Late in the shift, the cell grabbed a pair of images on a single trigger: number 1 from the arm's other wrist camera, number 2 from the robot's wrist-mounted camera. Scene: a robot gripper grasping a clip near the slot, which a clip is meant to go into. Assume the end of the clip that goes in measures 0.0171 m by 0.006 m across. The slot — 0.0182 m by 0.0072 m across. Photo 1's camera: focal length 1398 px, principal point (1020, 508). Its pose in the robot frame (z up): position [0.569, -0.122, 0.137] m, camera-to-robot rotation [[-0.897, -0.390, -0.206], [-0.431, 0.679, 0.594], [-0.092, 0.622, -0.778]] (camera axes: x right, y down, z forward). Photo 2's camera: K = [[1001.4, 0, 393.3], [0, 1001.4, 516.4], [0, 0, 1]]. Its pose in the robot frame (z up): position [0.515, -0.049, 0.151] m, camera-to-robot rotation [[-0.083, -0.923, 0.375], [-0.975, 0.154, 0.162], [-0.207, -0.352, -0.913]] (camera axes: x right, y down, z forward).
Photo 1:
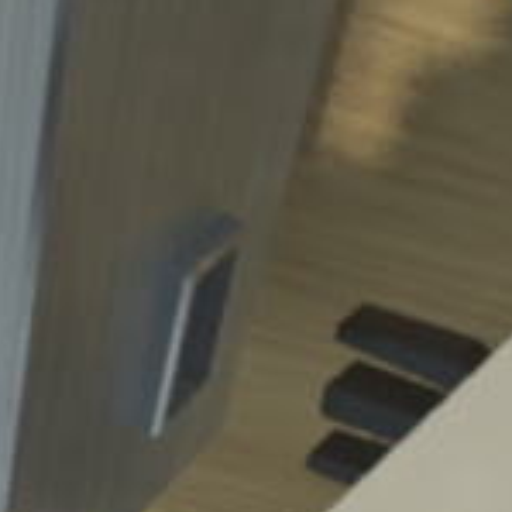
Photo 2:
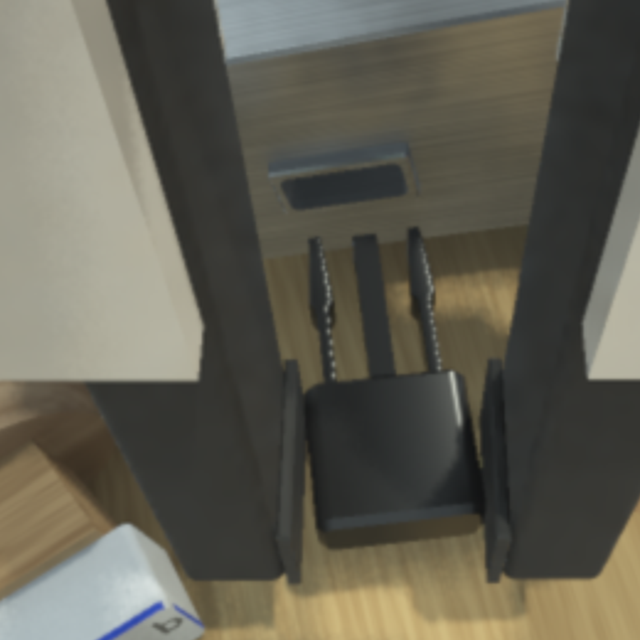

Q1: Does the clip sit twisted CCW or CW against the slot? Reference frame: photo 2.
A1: It sits twisted 12° CW.
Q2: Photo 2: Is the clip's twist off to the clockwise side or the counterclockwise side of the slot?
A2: clockwise
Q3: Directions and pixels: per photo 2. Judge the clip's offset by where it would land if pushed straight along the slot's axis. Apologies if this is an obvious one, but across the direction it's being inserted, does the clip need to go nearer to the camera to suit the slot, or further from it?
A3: further
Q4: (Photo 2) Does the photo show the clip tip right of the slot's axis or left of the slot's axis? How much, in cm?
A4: 0.30 cm right
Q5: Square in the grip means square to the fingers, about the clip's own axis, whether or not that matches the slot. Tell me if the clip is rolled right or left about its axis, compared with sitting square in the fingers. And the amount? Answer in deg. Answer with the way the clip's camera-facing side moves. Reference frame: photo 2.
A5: 0°
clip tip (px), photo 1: (334, 385)
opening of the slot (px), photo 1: (202, 333)
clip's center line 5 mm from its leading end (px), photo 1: (389, 406)
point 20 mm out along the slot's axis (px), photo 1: (414, 433)
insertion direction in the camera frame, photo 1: [-0.86, -0.44, -0.25]
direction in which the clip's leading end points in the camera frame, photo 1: [-0.91, -0.36, -0.19]
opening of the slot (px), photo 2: (344, 187)
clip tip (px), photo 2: (364, 245)
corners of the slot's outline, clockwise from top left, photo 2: (277, 180), (400, 162), (409, 194), (292, 211)
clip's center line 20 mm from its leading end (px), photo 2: (381, 369)
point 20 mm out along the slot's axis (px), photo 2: (342, 304)
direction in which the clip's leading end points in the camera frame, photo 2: [-0.12, -0.92, 0.38]
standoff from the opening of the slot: 1.27 cm
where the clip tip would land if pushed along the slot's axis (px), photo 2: (365, 172)
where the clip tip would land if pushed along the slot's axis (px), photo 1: (193, 318)
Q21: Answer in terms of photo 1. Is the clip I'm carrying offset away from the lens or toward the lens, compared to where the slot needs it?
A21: It's offset toward the lens.
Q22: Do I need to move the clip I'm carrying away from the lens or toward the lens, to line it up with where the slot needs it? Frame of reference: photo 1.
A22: I need to move it away from the lens.
